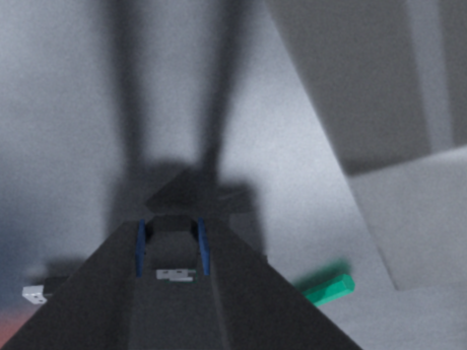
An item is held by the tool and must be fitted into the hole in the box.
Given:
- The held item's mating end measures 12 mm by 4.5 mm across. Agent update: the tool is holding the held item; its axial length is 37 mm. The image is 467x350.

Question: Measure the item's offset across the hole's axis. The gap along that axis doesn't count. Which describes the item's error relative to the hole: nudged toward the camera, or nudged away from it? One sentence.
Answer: It's nudged toward the camera.

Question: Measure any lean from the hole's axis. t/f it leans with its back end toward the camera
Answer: false

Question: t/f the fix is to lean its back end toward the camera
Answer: true

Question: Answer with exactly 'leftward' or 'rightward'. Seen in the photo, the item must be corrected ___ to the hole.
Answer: rightward
